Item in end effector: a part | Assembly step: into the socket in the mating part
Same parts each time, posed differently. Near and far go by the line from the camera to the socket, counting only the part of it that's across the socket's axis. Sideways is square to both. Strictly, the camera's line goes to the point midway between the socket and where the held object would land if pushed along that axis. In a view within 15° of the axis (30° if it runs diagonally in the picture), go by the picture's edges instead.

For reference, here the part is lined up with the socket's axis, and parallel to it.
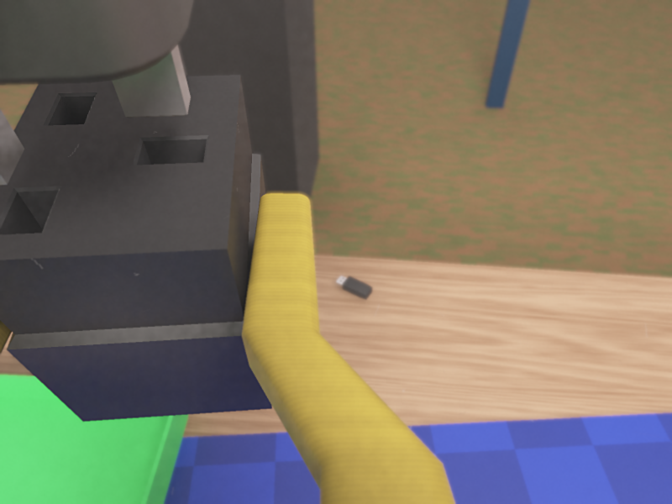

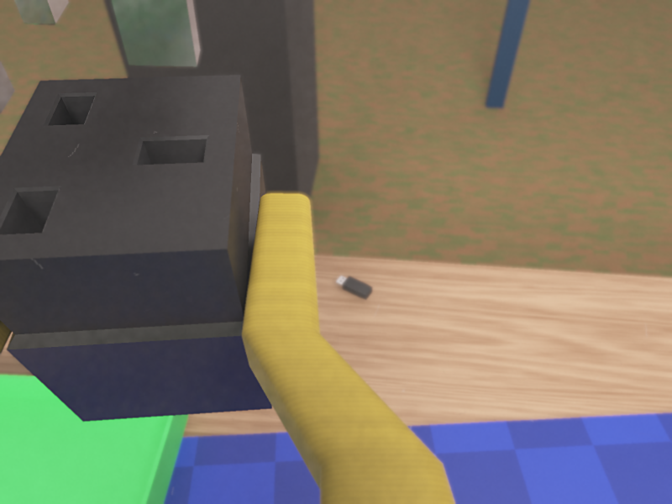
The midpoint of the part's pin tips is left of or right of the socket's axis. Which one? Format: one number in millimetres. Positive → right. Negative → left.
2.4

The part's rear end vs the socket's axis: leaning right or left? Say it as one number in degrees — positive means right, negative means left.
3.2

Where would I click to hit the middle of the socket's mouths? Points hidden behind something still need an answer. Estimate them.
[119, 151]

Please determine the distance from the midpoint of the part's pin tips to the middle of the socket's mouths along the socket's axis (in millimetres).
14.3

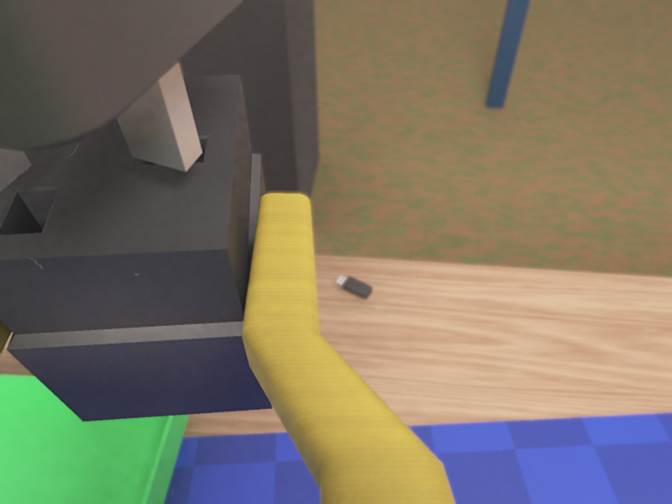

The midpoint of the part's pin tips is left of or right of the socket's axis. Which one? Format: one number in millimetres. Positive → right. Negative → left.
0.5

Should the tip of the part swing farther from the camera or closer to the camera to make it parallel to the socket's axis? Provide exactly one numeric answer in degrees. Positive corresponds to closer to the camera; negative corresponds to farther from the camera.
-0.9

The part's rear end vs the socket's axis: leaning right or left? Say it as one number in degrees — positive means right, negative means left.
-0.3

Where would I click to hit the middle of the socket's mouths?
[119, 151]

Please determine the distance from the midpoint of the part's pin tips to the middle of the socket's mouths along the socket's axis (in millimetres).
4.0

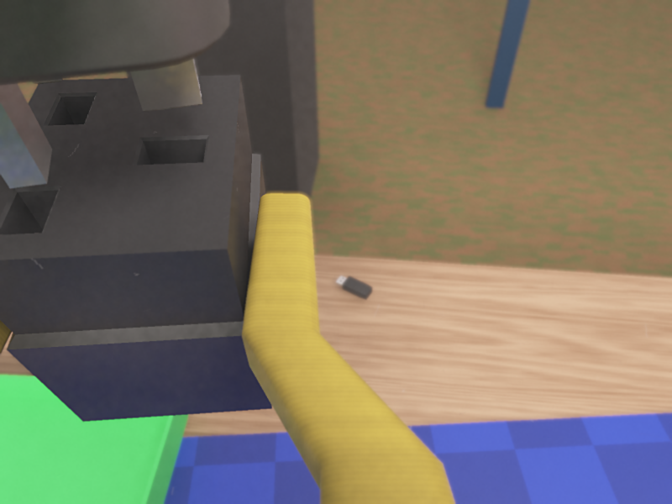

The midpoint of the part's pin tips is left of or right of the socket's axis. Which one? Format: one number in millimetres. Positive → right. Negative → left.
1.9

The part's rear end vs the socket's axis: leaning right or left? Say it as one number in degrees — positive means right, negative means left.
0.7

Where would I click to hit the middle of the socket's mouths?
[119, 151]

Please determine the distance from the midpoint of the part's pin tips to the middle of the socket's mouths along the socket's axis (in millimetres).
5.9

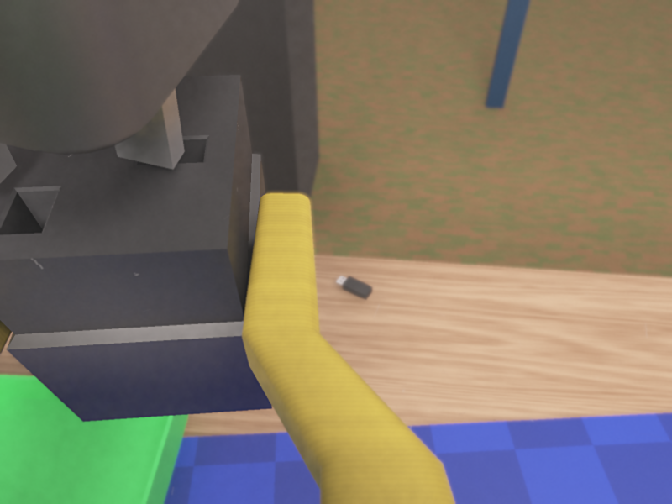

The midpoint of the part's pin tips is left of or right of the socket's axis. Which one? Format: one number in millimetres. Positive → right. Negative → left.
-1.9

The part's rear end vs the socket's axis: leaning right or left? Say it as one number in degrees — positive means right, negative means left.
5.3

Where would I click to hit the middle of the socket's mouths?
[119, 151]

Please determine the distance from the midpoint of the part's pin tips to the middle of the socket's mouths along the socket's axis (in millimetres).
1.3

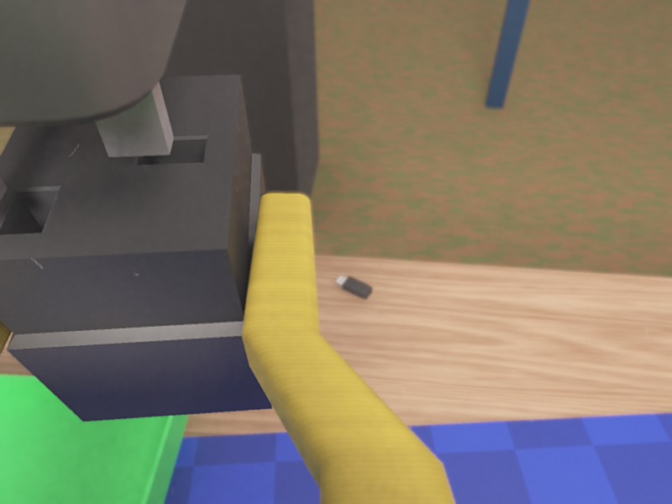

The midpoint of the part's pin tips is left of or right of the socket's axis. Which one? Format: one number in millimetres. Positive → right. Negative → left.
-3.9

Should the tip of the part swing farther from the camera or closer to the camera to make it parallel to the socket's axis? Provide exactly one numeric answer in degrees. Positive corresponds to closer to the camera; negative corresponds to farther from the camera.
-3.5

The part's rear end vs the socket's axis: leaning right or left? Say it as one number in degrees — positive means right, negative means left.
2.1

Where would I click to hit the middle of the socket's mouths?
[119, 151]

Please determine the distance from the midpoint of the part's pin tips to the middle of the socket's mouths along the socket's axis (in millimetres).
2.4

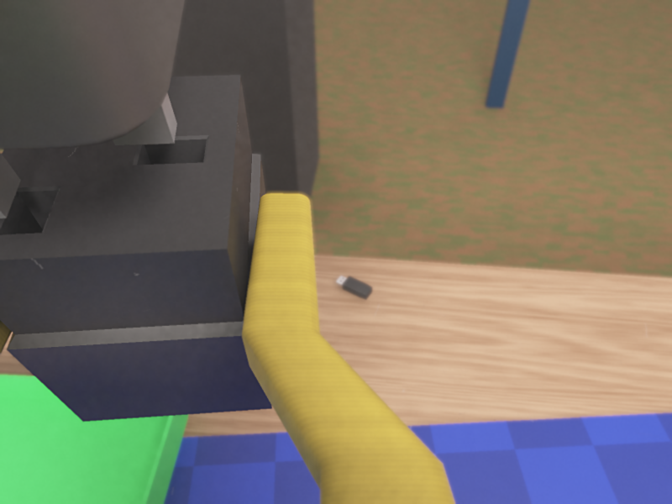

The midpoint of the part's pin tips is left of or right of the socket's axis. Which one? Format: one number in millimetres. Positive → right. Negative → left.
-2.5

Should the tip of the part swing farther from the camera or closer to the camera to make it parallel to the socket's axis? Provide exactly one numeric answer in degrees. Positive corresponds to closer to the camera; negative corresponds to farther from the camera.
3.8

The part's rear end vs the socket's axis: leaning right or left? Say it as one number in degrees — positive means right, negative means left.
-1.9

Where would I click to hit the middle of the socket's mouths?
[119, 151]

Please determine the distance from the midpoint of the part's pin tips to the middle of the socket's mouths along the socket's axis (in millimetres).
2.3

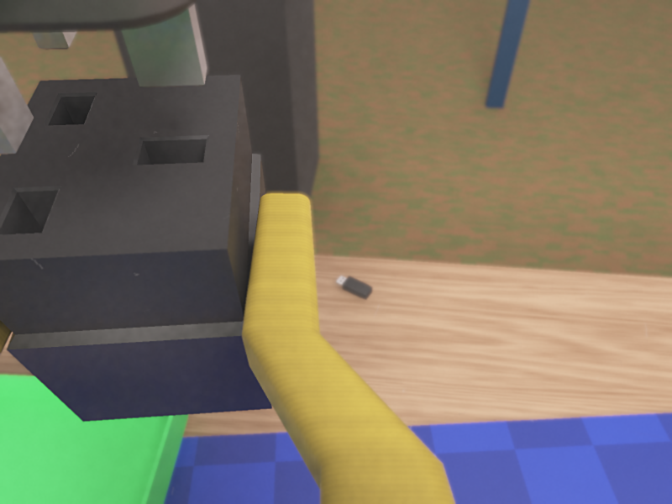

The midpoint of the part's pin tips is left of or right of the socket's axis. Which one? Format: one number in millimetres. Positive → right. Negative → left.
2.8

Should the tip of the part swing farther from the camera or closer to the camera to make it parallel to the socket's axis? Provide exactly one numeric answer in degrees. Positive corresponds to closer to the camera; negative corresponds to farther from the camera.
-0.2

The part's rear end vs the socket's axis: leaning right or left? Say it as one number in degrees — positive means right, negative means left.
0.3

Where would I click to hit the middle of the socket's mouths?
[119, 151]

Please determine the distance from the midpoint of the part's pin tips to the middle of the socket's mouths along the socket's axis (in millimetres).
11.2
